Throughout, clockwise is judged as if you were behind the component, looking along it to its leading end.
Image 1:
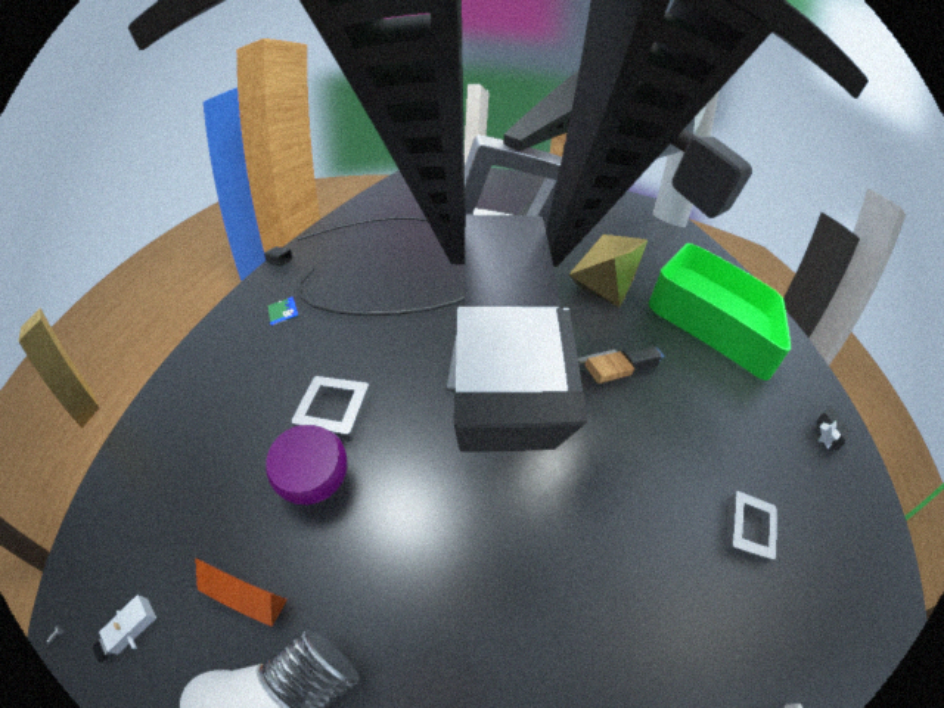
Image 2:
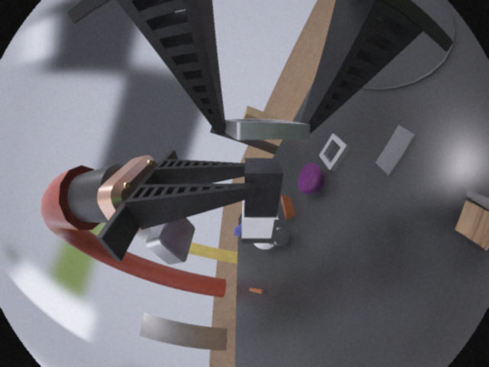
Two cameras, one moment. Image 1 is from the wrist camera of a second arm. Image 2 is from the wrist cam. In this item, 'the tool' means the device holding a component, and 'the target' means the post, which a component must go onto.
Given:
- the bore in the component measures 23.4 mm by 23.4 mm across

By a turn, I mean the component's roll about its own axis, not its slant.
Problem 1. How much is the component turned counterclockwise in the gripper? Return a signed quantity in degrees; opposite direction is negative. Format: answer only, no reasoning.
17
